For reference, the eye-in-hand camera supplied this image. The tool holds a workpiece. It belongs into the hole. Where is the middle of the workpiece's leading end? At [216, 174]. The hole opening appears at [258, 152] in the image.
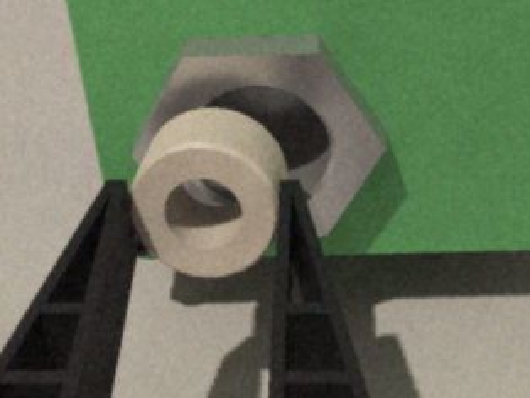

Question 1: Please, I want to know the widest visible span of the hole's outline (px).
145

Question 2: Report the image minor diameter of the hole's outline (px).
118

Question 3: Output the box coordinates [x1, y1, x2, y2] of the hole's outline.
[186, 90, 330, 209]

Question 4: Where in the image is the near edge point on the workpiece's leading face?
[224, 108]

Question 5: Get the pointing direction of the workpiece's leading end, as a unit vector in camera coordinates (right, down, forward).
[0.05, -0.47, 0.88]

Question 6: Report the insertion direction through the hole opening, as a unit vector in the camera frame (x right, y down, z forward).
[0.00, -0.62, 0.78]

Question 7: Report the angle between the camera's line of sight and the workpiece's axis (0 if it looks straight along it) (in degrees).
26.7

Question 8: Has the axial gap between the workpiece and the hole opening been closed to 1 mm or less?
no

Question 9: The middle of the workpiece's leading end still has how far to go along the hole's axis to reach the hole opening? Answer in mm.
7.7 mm

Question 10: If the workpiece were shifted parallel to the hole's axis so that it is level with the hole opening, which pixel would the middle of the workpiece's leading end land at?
[219, 148]

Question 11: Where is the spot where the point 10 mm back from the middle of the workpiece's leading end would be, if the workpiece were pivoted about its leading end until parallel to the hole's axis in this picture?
[211, 209]

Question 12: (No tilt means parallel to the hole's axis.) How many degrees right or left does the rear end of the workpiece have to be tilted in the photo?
4.3° right.

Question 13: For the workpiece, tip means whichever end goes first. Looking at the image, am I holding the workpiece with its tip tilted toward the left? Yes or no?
No

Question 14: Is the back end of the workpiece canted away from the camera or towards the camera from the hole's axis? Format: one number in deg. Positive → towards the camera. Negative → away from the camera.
10.1

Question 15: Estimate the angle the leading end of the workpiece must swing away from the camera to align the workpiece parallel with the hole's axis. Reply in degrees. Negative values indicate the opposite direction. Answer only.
-10.1

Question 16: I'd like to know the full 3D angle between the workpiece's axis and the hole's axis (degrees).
10.9
